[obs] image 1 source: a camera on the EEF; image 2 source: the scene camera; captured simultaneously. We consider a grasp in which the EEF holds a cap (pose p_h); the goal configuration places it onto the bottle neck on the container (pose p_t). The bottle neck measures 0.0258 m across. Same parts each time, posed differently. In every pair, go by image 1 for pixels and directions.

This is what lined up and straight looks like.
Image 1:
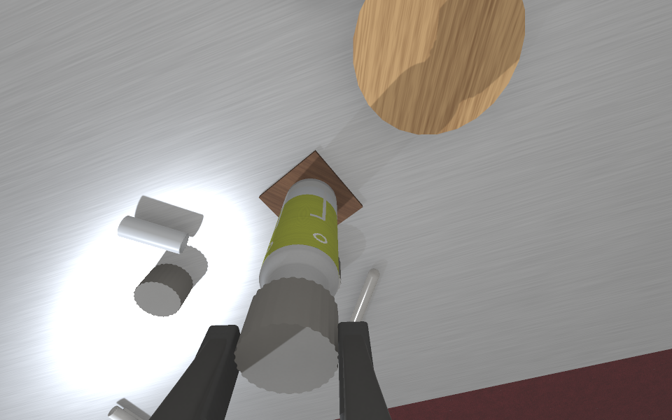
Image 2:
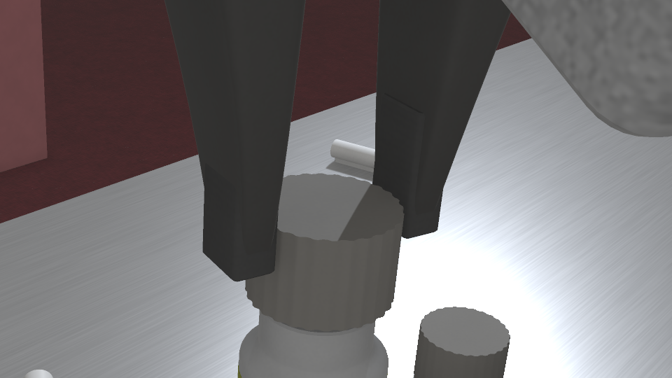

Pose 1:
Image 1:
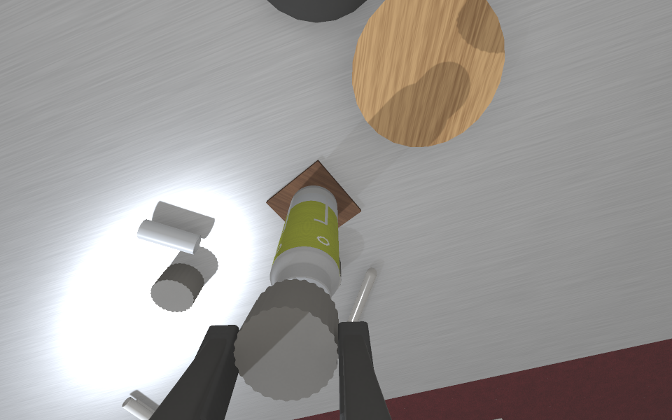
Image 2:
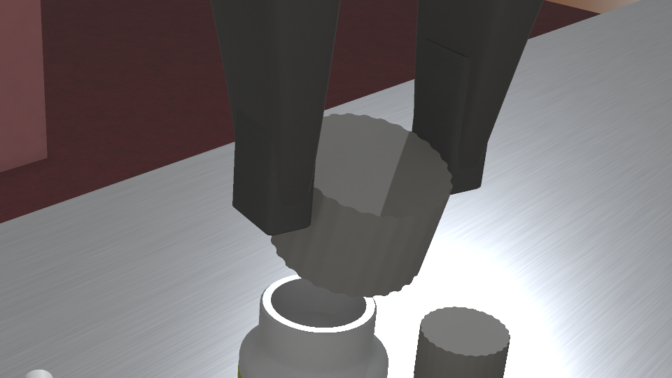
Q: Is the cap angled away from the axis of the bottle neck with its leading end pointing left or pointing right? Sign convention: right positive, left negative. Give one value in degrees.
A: 3

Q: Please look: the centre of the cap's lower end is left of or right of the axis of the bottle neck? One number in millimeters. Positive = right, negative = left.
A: -1.7

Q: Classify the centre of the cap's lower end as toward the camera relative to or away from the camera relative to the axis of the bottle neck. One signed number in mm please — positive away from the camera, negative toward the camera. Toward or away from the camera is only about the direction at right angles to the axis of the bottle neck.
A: -7.2
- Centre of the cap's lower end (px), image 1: [295, 319]
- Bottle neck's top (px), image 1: [302, 299]
